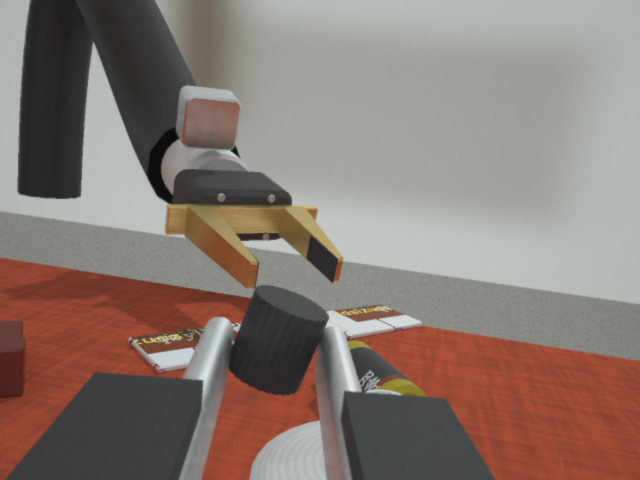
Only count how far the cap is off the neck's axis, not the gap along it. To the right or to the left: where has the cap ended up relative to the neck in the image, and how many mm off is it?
To the left, 30 mm

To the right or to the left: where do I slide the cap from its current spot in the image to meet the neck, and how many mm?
To the right, 30 mm

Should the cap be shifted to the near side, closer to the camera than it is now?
No

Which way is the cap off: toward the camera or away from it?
Toward the camera, 2 mm.

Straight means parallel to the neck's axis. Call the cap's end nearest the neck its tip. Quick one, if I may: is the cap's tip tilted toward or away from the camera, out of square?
Toward

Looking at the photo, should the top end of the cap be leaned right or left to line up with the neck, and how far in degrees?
Left, 16°
